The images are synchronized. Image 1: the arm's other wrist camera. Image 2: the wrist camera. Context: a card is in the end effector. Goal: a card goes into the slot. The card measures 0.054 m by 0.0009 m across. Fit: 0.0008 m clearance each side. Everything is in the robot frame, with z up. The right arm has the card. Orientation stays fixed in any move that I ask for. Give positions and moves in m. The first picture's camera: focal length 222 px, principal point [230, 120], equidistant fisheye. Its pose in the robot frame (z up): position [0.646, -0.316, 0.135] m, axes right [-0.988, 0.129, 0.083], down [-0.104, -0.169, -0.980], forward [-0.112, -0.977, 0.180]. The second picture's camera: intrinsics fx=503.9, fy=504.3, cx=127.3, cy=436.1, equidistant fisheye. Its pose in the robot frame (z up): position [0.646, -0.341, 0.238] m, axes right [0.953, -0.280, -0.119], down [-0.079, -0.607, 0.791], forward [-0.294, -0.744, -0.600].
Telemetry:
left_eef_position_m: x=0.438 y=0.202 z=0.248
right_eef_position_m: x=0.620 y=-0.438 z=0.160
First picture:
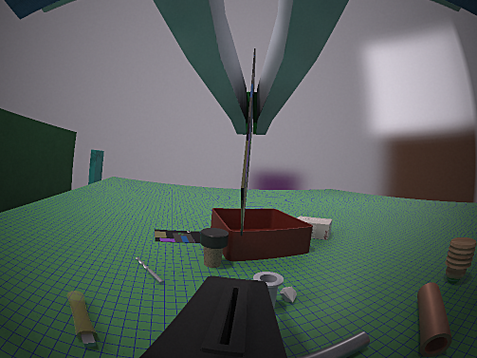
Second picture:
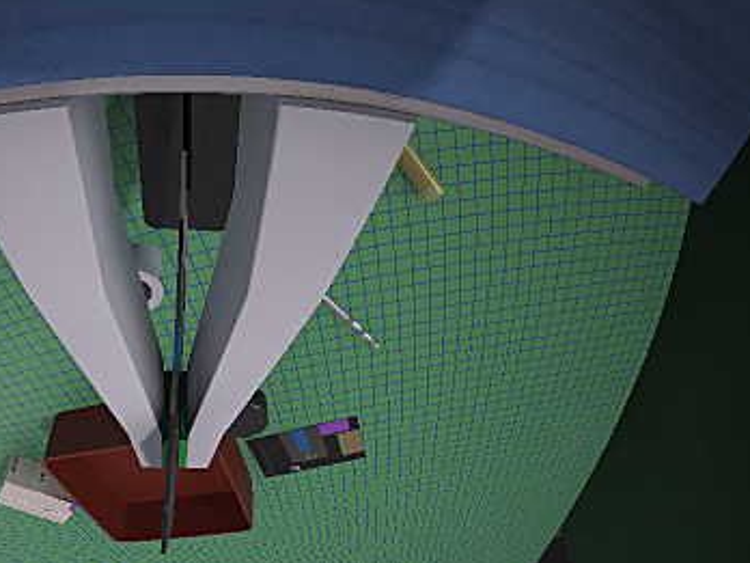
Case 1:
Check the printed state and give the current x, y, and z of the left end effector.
x=0.438 y=0.202 z=0.248

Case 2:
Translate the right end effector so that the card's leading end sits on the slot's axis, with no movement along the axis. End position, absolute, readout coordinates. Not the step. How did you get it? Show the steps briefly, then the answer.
Now at x=0.620 y=-0.438 z=0.160
Move by x=0.001 y=0.005 z=0.001
x: 0.620 + 0.001 = 0.621
y: -0.438 + 0.005 = -0.433
z: 0.160 + 0.001 = 0.161
Answer: x=0.621 y=-0.433 z=0.161
